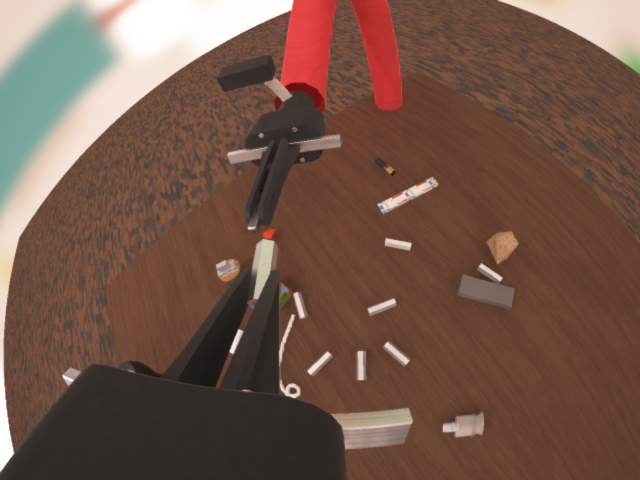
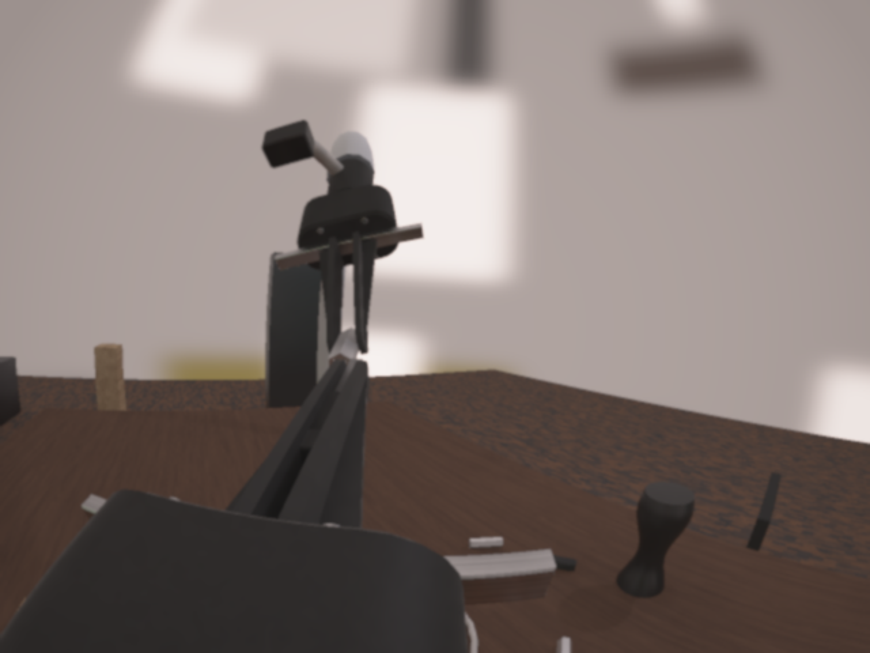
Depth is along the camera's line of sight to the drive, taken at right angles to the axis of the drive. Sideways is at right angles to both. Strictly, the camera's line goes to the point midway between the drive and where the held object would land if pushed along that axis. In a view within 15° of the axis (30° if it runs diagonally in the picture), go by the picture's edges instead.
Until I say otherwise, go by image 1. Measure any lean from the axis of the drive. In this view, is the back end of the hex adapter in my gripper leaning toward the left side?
No
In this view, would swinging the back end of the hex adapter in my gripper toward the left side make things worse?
No
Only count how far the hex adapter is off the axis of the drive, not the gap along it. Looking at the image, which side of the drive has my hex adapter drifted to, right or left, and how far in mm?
Right, 12.2 mm
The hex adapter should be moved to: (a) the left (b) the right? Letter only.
a
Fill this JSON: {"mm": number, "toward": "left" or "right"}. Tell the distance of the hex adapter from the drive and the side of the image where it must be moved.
{"mm": 12.2, "toward": "left"}
